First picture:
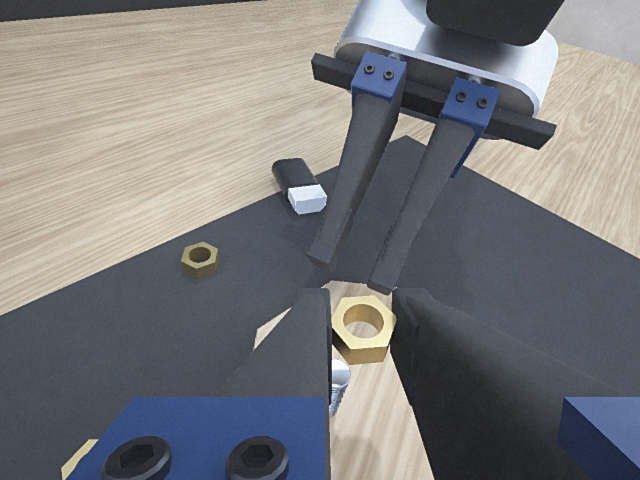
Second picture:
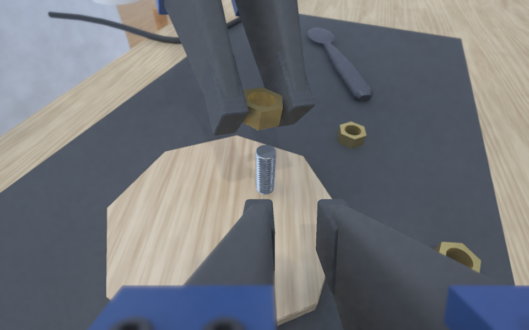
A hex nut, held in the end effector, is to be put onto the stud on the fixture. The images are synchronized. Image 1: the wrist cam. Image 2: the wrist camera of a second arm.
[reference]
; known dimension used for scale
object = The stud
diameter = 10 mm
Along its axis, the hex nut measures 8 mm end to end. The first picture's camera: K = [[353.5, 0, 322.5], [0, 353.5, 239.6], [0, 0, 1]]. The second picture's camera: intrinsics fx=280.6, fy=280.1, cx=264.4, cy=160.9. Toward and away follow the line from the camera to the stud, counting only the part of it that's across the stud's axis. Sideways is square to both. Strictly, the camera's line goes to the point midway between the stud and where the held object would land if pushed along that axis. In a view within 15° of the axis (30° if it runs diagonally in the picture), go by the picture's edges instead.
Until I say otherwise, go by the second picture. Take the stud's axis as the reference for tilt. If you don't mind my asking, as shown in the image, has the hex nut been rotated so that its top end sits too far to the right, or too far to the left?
Its top end sits 7° too far to the right.
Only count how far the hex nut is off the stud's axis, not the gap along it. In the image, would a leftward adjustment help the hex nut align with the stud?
No
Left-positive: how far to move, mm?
-3.3 mm
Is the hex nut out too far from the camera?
No
